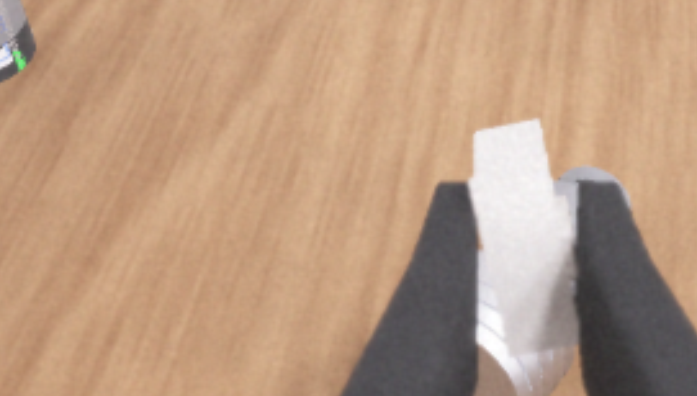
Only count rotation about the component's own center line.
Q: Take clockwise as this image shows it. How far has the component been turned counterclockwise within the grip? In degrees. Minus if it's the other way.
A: 12.0

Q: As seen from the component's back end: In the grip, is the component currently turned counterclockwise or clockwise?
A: counterclockwise

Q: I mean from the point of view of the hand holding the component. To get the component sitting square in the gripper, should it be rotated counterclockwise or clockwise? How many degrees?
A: clockwise, 12.0°
